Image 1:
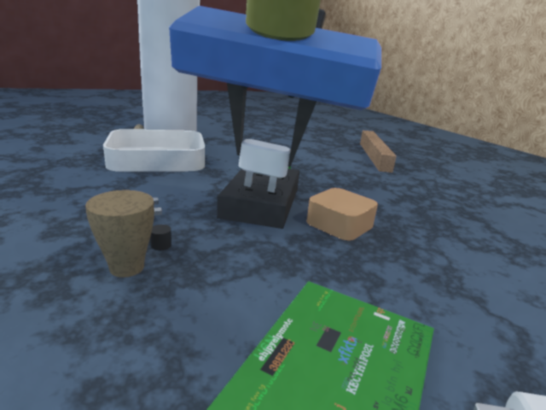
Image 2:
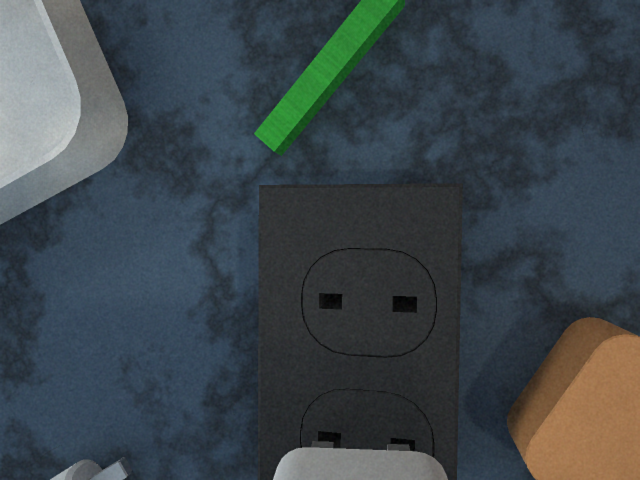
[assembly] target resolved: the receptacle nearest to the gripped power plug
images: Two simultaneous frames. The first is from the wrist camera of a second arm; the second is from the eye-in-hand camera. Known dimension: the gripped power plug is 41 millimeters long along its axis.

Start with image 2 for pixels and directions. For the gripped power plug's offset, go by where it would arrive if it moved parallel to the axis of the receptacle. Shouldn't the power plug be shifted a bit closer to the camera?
Yes
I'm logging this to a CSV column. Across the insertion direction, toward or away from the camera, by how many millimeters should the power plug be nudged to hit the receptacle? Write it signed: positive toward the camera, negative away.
0.7
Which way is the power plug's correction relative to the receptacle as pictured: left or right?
Right
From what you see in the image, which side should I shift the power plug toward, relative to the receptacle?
The right
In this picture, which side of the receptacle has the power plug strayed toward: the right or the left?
It has strayed toward the left.
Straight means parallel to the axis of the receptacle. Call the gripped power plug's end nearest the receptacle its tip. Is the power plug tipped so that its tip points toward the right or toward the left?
Its tip points toward the left.
